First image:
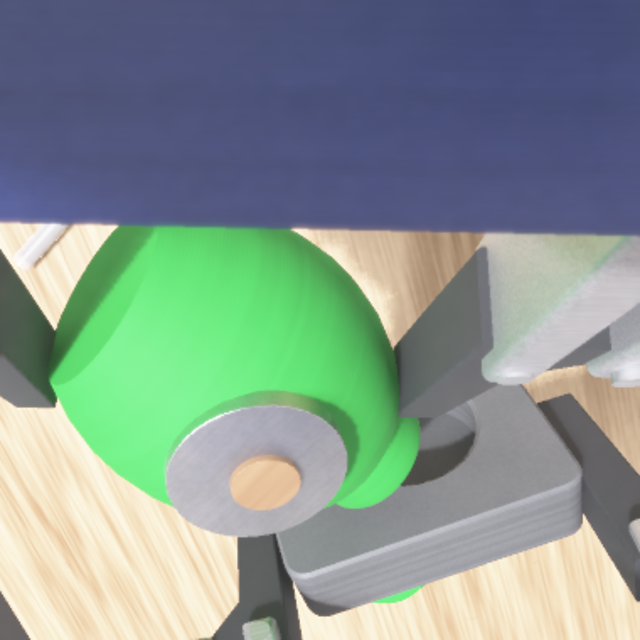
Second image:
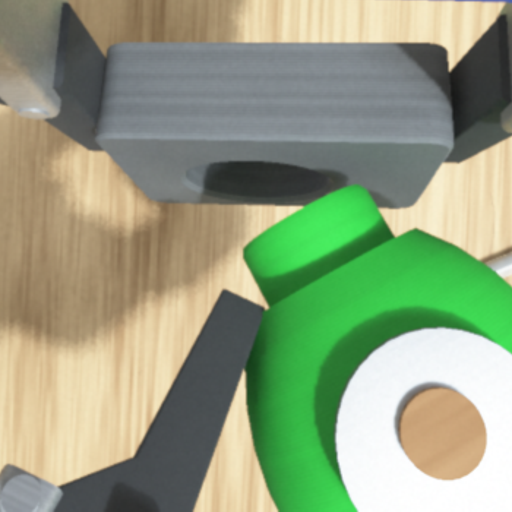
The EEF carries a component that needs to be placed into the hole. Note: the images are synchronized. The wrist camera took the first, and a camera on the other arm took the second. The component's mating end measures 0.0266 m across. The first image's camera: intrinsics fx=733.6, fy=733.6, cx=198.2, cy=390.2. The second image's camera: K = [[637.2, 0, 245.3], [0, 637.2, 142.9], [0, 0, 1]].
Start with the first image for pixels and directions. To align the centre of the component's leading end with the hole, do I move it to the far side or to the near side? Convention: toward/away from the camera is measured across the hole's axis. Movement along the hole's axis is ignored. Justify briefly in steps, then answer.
The first image: tip at x=371, y=451, hole at x=405, y=427
The second image: tip at x=301, y=218, hole at x=256, y=184
Let g be the gap along the axis, d the offset away from the first image's camera, and s the offset to the right in the first image
s ≈ -8.4 mm
In the first image it looks -3.2 mm out along the axis: 0.64 g + 0.77 d + 0.03 s = -3.2
In the second image it looks 6.1 mm out along the axis: 0.96 g + 0.27 d - 0.01 s = 6.1
Solving: g = 9.6 mm, d = -11.8 mm
Answer: far side
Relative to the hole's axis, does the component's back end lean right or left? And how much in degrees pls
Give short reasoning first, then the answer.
Tip at x=371, y=451
50 mm back along its center line: x=183, y=343
If it were straight, that would be at x=311, y=270
The difference has a component of 146.9 px left
At about 5.73 px/mm, that's 146.9 / 5.73 = 25.6 mm
Its back end leans asin(25.6 / 50) = 31° that way, so its tip points right
Answer: left, 31°
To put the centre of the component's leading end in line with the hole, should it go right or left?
right
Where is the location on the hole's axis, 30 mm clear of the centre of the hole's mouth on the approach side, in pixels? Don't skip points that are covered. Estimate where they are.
x=380, y=335
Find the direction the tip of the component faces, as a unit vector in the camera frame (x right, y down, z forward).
[0.79, 0.43, 0.45]
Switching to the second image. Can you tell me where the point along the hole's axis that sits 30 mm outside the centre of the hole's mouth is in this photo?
x=250, y=331
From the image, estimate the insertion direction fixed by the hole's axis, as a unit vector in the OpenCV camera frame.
[0.05, -0.94, 0.33]
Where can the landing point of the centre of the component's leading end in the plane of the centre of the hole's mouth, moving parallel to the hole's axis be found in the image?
x=302, y=170
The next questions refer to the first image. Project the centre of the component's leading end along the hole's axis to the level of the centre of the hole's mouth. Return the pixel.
x=380, y=477
